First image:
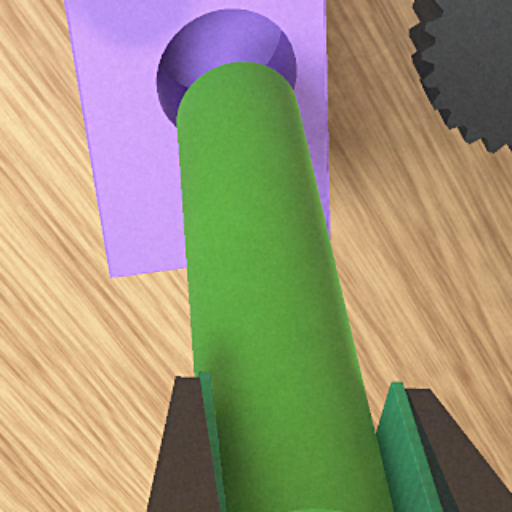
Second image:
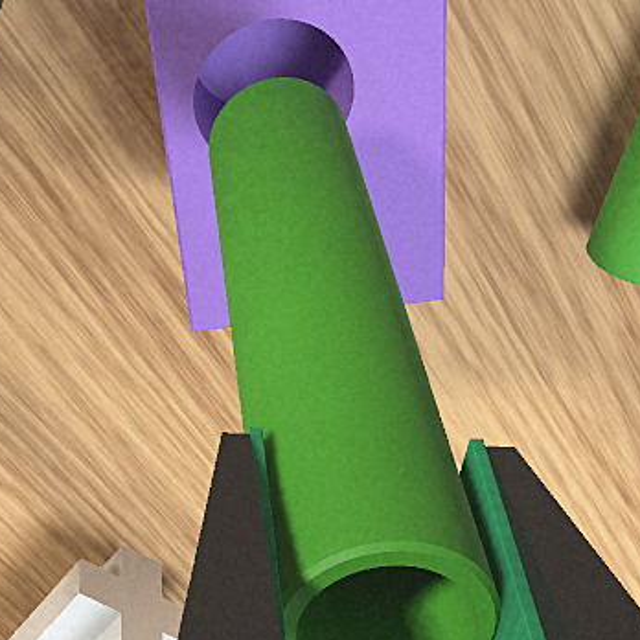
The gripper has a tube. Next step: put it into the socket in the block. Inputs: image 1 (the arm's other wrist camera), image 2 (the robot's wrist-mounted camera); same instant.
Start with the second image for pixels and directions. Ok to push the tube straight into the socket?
Yes. It's lined up and straight, so push it straight in.
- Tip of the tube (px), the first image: (237, 119)
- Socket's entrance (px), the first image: (226, 78)
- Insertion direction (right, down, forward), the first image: [0.04, -0.66, 0.75]
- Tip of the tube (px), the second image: (277, 144)
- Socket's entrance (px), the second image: (273, 98)
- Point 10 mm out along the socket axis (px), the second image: (278, 127)
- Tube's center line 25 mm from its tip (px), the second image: (295, 225)
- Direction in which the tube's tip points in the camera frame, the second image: [0.03, -0.64, 0.76]
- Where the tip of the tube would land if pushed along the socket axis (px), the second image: (269, 97)
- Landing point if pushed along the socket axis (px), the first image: (229, 79)
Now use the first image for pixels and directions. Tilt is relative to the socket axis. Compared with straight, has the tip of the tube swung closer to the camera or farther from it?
closer
